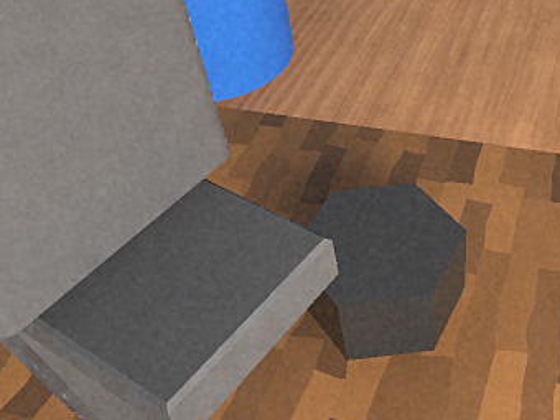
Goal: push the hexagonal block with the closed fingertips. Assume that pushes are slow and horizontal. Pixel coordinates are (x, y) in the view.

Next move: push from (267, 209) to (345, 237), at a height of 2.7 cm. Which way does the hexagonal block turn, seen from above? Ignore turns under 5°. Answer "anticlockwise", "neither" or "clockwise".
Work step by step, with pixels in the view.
In the view, it goes mostly right.
The center of mass is at (382, 268). Projected to the push's height, it's at (380, 247).
The push's line passes through the center of mass.
Pushing right, through the center of mass, slides it with almost no turn.
Answer: neither
